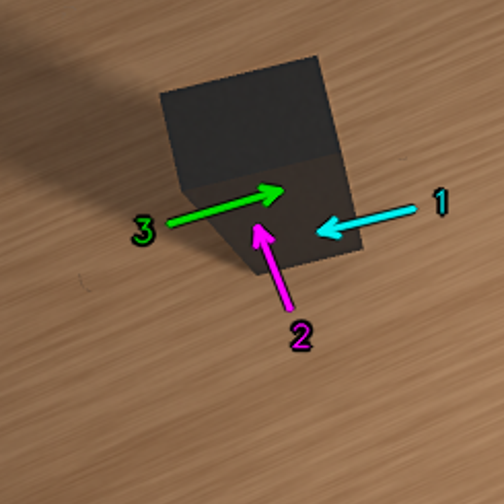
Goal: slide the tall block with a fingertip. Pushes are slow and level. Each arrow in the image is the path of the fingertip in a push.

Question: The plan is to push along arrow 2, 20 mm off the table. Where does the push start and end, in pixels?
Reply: From (289, 308) to (257, 227)

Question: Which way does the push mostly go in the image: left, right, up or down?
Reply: up

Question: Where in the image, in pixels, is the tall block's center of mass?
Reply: (281, 186)

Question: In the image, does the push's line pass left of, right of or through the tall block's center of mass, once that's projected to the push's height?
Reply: Left of it

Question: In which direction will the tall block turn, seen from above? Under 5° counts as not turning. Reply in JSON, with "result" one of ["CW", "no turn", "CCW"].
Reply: {"result": "CW"}
